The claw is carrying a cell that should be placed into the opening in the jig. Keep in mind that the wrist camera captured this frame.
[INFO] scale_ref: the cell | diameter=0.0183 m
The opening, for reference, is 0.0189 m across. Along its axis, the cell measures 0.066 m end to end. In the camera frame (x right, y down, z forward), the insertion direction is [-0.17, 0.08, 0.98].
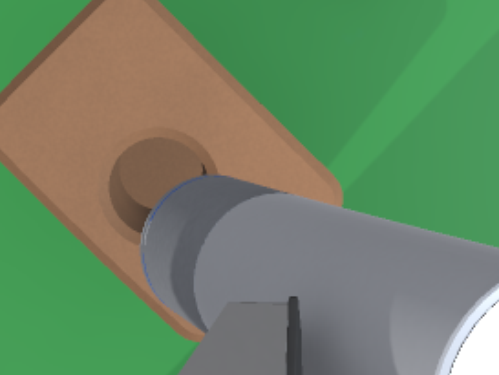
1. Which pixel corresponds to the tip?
(210, 247)

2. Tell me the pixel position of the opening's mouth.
(159, 188)

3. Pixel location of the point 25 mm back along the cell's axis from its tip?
(295, 287)

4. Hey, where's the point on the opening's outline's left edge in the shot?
(108, 188)

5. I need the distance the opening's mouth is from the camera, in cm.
19.3 cm

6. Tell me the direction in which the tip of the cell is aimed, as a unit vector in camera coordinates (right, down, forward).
[-0.47, 0.06, 0.88]

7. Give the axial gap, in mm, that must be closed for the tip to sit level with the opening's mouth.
Unclear when looking along the axis: about 49 to 69 mm. A side view would settle it.

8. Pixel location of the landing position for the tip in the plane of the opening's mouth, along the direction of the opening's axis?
(196, 190)

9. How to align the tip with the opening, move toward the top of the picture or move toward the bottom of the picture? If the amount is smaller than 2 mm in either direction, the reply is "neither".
neither

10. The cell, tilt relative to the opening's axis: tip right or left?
left

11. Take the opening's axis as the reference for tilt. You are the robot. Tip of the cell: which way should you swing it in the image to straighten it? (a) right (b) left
a
